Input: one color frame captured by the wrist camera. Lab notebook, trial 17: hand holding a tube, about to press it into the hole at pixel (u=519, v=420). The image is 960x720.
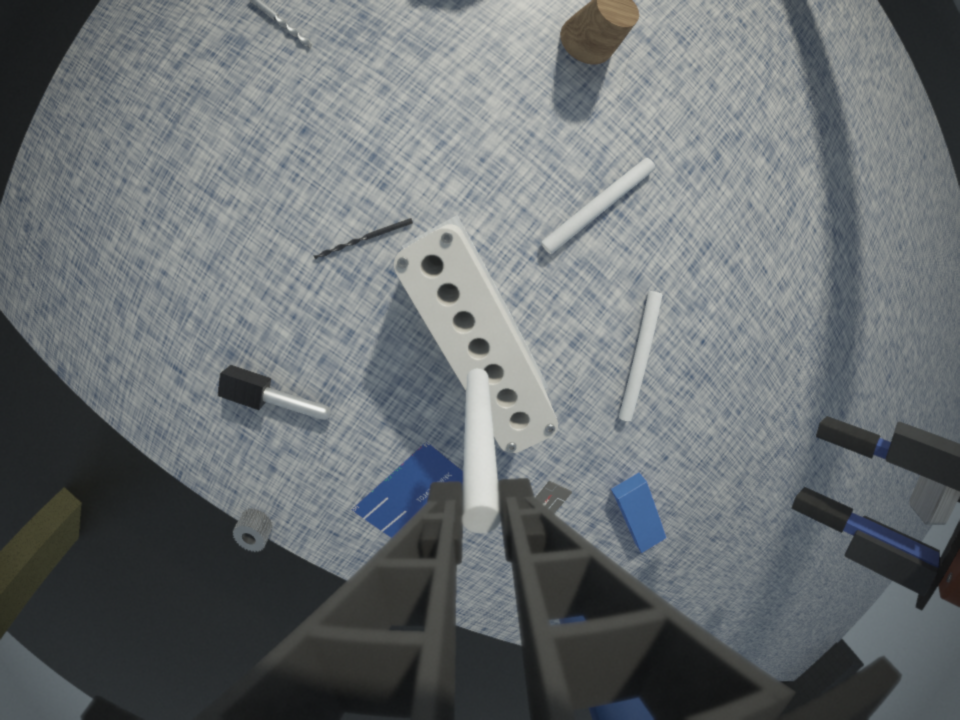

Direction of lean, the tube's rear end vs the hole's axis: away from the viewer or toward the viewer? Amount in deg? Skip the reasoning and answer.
0.3° toward
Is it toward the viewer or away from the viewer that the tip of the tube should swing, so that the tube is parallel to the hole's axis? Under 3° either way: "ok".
ok
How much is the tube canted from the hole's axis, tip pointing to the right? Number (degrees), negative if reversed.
0.7
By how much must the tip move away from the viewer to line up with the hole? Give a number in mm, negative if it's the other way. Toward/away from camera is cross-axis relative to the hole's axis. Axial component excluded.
35.4
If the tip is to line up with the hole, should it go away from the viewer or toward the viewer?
Away
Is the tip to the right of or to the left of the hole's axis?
Left
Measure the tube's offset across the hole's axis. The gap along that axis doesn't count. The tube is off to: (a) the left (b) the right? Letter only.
a
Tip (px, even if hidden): (477, 377)
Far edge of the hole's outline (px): (520, 429)
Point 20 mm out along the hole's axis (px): (524, 440)
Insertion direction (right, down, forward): [-0.03, -0.35, 0.94]
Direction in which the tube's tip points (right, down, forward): [-0.02, -0.35, 0.94]
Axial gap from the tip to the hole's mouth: 15.4 mm
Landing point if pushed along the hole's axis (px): (476, 365)
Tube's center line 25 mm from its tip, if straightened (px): (478, 401)
